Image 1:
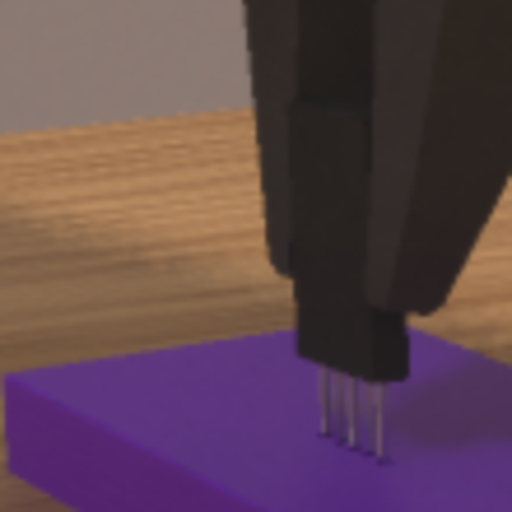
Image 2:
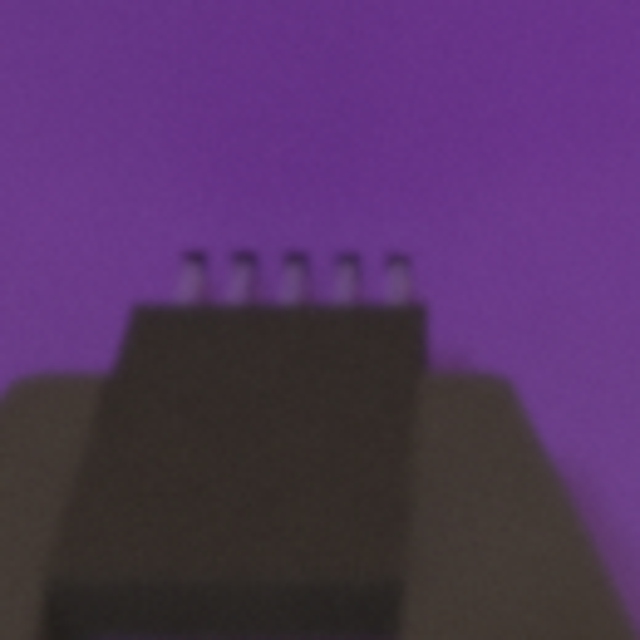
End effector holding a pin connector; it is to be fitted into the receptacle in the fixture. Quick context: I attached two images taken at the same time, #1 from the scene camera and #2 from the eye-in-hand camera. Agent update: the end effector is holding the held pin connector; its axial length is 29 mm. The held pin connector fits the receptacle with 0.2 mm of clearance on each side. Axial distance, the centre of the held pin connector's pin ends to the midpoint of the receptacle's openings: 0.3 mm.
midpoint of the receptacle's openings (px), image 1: x=354, y=447
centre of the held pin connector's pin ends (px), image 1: x=354, y=444
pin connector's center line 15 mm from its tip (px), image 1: x=348, y=272
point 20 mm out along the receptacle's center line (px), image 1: x=347, y=219
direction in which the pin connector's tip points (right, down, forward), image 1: [0.03, 0.97, 0.23]
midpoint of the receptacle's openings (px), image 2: x=296, y=265
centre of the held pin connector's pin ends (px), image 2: x=296, y=269
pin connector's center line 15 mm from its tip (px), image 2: x=264, y=425
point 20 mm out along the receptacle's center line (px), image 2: x=235, y=476
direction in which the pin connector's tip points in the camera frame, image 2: [0.00, -0.47, 0.89]
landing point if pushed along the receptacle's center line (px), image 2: x=296, y=266
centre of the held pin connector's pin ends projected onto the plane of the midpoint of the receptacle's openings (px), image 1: x=355, y=447

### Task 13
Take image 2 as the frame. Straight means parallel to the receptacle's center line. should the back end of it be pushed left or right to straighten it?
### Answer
left

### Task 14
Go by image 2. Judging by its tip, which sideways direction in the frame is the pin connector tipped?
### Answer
Left

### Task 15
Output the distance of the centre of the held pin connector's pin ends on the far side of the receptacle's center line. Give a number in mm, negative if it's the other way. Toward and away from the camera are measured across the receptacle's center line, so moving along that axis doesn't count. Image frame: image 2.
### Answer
0.0

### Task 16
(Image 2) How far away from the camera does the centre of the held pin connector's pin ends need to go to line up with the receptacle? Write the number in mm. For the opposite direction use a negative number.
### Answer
0.0
